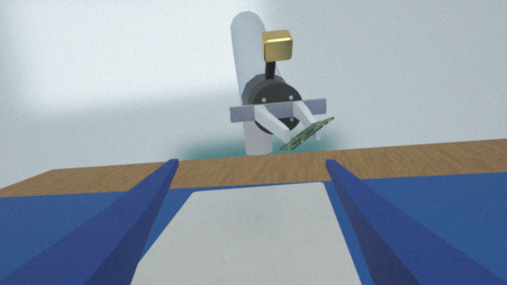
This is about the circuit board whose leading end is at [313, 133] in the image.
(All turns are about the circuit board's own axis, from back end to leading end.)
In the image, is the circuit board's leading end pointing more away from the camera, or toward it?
Toward

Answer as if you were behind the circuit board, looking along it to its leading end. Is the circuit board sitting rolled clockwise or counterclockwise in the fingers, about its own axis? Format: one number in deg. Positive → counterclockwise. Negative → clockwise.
-31

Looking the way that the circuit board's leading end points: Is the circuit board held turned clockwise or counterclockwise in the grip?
Clockwise

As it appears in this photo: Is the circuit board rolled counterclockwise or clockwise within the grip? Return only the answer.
Counterclockwise
